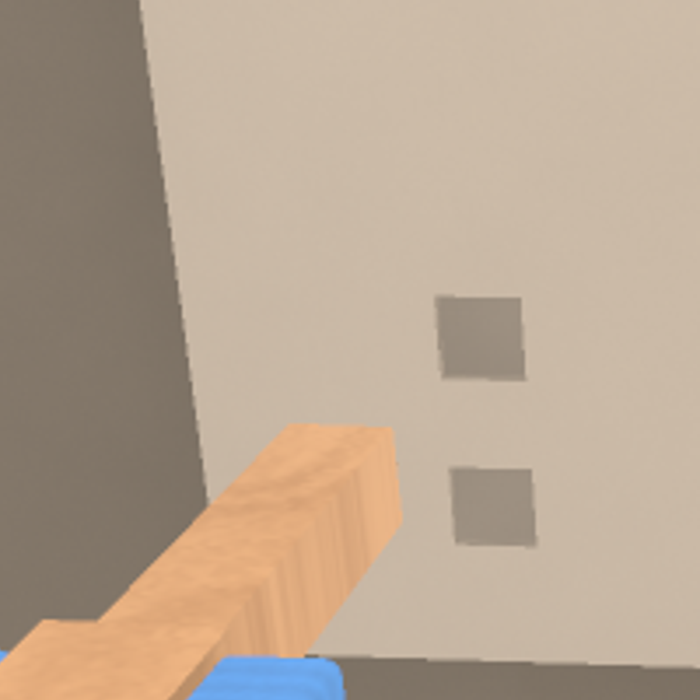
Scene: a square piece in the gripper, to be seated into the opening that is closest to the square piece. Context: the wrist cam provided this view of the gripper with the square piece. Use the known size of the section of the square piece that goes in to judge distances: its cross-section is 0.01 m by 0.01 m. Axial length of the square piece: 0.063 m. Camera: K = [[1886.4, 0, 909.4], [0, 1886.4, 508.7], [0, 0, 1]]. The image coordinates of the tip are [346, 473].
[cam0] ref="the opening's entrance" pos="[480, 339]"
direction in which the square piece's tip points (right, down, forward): [0.07, -0.42, 0.91]
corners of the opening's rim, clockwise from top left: [433, 296], [520, 298], [526, 381], [440, 379]
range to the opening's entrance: 23.8 cm
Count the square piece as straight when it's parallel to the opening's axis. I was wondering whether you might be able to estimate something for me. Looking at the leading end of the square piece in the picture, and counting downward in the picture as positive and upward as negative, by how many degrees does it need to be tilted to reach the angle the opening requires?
+2.4°
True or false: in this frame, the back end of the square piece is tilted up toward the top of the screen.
False
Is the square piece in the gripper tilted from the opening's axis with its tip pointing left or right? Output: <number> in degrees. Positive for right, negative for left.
1.4
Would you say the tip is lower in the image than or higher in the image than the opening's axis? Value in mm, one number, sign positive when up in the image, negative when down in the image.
2.2
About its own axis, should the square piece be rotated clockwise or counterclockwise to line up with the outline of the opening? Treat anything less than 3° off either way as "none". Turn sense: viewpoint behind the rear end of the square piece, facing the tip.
none
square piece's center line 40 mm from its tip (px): [173, 678]
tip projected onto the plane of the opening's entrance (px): [480, 321]
